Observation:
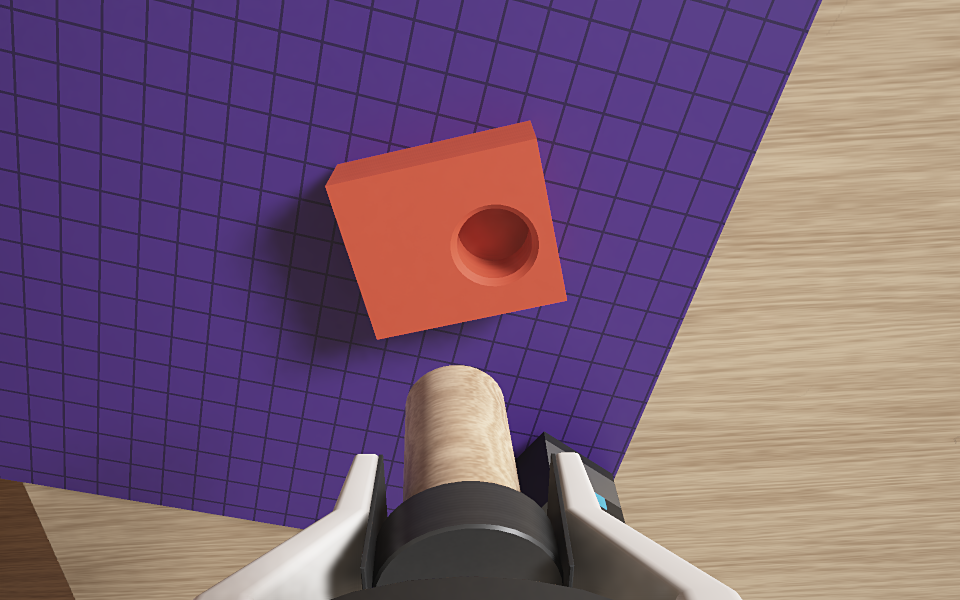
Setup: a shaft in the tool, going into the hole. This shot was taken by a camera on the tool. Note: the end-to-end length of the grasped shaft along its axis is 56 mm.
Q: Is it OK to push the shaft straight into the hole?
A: Not yet. Tilt the shaft's rear end 3° left, pivoting on its tip. Shift the shaft 12.3 mm right and 13.0 mm closer to the camera. Then push it straight in.
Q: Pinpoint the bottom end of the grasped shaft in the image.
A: (455, 406)
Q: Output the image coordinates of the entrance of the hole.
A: (494, 246)
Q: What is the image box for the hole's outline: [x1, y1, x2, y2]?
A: [456, 210, 532, 280]
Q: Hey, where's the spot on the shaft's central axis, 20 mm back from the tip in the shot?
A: (459, 461)
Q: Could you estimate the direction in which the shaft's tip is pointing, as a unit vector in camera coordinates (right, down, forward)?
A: [-0.07, -0.46, 0.89]
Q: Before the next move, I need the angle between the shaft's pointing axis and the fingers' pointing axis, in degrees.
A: 3
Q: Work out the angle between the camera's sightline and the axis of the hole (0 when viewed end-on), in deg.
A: 23
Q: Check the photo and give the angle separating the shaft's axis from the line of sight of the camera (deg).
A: 36
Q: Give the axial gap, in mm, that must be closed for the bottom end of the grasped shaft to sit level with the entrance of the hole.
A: 68.0 mm
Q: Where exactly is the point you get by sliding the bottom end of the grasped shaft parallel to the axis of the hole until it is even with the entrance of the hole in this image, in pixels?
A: (457, 284)
